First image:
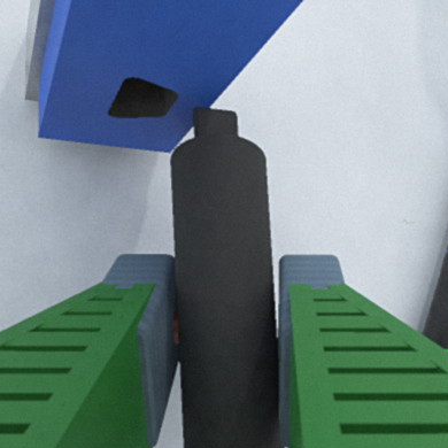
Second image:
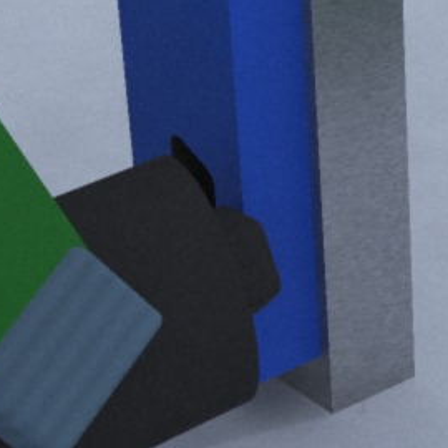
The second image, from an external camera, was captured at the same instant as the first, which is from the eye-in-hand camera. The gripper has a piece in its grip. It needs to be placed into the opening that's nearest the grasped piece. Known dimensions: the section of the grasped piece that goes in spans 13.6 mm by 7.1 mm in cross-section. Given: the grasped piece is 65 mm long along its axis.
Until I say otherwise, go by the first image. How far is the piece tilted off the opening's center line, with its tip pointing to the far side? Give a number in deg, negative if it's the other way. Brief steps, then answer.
Tip at (216, 121)
50 mm back along its center line: (233, 421)
If it were straight, that would be at (224, 422)
The difference has a component of 0.8 px to the far side
At about 0.77 px/mm, that's 0.8 / 0.77 = 1.0 mm
Its back end leans asin(1.0 / 50) = 1° that way, so its tip points to the near side
Answer: -1
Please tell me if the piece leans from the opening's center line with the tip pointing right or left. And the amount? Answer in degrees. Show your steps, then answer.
Tip at (216, 121)
50 mm back along its center line: (233, 421)
If it were straight, that would be at (224, 422)
The difference has a component of 9.6 px right
At about 6.28 px/mm, that's 9.6 / 6.28 = 1.5 mm
Its back end leans asin(1.5 / 50) = 2° that way, so its tip points left
Answer: Left, 2 degrees
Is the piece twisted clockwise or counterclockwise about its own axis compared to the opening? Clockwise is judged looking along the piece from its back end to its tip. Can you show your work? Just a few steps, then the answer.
Across its tip, its midline runs from (196, 121) to (236, 120)
Matched to the opening, that would run from (197, 119) to (235, 123)
So it's rolled about 23° counterclockwise
Answer: Counterclockwise
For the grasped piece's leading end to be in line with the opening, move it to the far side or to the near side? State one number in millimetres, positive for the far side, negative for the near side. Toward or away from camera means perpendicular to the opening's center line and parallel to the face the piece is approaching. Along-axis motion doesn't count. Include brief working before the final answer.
The first image: tip at (216, 121), opening at (143, 101)
The second image: tip at (256, 256), opening at (195, 200)
Let g be the gap along the axis, d the offset away from the first image's camera, and s the offset to the right in the first image
s ≈ 11.7 mm
In the first image it looks 2.5 mm out along the axis: 0.92 g + 0.4 d - 0.03 s = 2.5
In the second image it looks 8.7 mm across the axis (down is positive): 0.97 d + 0.23 s = 8.7
Solving: g = 0.4 mm, d = 6.2 mm
Answer: -6.2
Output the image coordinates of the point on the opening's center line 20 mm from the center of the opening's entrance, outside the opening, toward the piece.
(144, 227)
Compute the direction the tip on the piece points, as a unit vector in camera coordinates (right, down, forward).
[-0.06, -0.99, 0.11]
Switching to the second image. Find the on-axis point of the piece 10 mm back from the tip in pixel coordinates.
(188, 286)
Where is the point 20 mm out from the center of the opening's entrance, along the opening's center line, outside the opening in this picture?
(53, 253)
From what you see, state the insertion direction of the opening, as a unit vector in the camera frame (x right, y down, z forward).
[0.77, -0.30, 0.56]
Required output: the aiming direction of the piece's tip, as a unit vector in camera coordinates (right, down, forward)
[0.75, -0.32, 0.57]
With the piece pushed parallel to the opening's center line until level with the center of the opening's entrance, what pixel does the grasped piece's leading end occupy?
(259, 255)
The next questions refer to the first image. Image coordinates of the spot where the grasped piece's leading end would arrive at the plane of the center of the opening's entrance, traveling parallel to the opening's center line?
(216, 119)
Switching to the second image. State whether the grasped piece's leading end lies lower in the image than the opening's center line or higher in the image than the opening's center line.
Lower
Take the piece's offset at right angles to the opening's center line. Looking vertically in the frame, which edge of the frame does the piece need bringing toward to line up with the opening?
The top edge
